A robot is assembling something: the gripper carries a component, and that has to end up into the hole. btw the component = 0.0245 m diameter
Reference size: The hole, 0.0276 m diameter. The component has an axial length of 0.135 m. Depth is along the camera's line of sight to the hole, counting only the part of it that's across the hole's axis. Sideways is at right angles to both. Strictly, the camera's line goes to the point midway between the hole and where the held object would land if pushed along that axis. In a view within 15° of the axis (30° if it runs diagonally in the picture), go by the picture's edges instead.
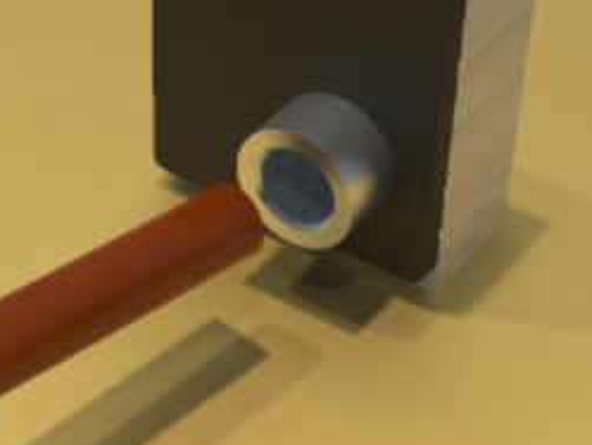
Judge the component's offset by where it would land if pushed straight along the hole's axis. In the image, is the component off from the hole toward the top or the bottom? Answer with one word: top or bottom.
top
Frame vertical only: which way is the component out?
Toward the top
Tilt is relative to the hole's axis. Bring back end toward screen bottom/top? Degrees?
Toward screen bottom, 11°
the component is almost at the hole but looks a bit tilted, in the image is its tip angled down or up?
its tip is angled down.
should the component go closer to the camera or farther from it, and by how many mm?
closer to the camera, 5 mm
